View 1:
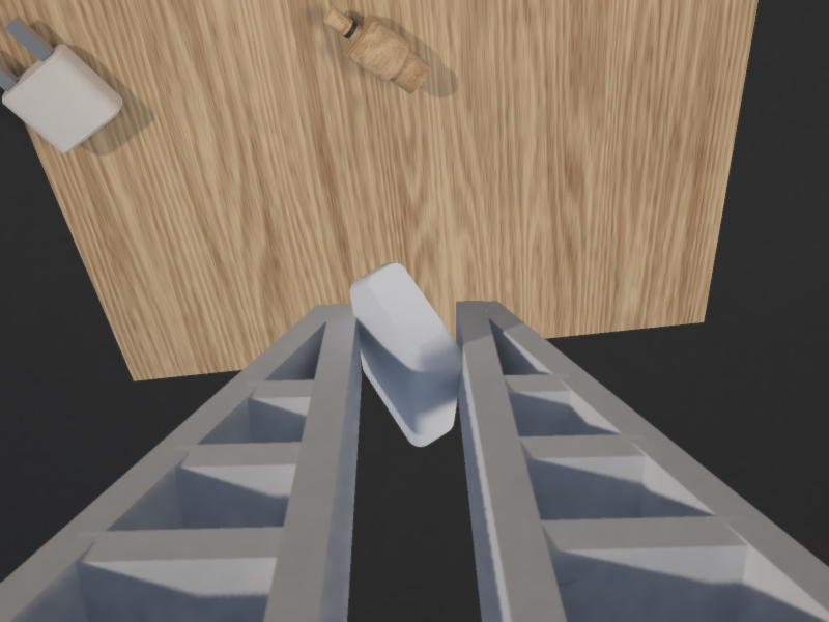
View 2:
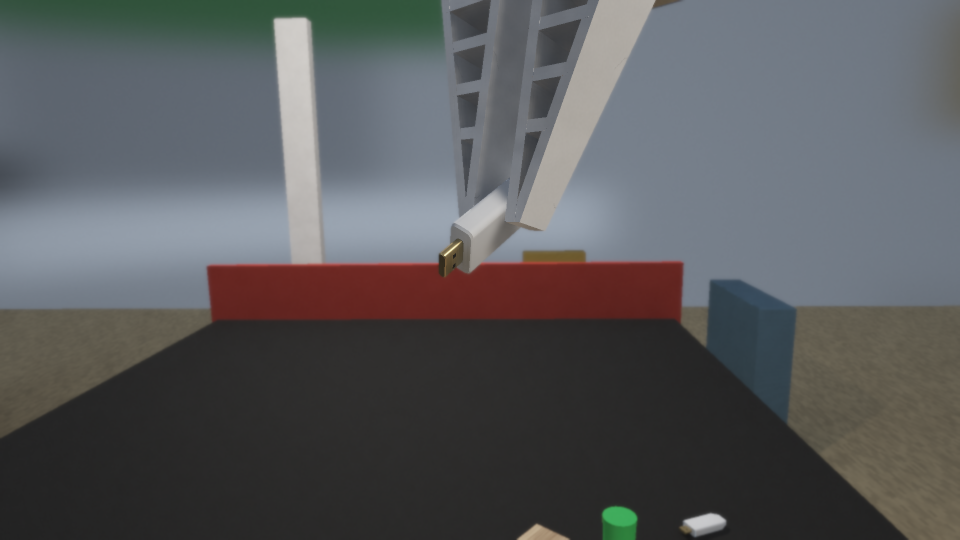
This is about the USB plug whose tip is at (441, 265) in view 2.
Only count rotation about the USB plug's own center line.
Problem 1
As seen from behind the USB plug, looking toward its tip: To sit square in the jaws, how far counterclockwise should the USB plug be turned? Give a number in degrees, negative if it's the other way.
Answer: -31
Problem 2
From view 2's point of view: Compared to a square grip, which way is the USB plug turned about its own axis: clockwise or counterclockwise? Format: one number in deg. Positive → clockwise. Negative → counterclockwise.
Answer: 31
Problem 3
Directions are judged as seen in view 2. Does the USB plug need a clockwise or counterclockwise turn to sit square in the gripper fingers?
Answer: counterclockwise
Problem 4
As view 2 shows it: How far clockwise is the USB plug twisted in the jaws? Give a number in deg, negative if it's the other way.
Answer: 31
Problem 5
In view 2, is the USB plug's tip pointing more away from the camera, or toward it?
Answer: toward
